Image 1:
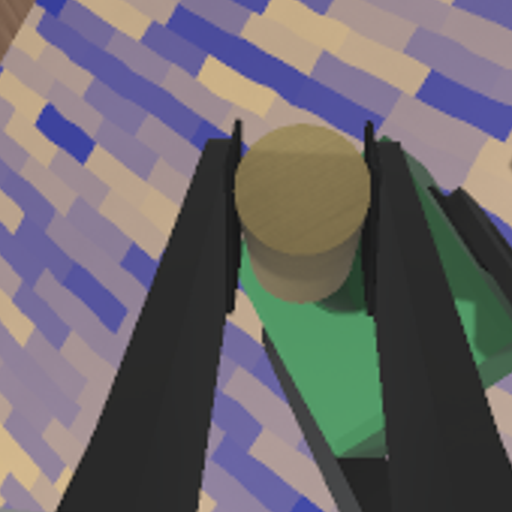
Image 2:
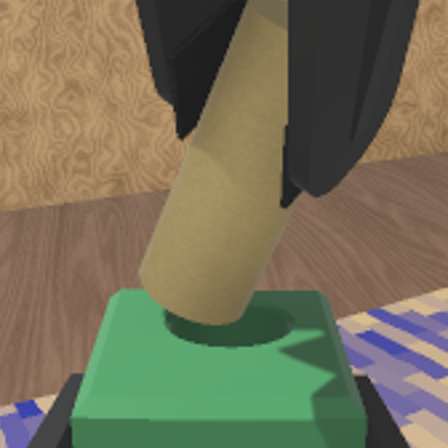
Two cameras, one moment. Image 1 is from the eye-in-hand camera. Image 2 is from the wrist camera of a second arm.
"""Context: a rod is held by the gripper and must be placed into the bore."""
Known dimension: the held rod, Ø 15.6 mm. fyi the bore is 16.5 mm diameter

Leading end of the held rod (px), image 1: [301, 253]
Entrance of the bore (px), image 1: [349, 258]
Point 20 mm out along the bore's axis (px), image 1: [292, 232]
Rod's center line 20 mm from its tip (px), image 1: [301, 225]
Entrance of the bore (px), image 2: [230, 321]
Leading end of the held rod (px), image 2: [192, 287]
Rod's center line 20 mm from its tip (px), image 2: [247, 165]
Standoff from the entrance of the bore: 3.5 mm
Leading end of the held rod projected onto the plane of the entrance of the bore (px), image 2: [193, 311]
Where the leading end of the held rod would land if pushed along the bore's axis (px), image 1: [310, 257]

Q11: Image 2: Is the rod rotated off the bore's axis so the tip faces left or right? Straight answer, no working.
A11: Left

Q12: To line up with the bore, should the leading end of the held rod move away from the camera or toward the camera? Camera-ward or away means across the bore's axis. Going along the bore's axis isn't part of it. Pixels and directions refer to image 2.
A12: Toward

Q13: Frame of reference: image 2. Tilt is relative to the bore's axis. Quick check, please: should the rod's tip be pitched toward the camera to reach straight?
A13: Yes

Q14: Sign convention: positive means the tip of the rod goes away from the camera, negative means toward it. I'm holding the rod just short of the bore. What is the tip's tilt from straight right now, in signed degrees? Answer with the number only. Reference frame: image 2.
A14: 14

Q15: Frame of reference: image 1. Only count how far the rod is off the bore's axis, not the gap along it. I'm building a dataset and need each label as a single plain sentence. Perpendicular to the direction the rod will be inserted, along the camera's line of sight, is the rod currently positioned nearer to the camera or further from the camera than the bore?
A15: It is positioned further from the camera.

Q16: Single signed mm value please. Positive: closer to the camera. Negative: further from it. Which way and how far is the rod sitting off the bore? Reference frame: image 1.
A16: -6.0
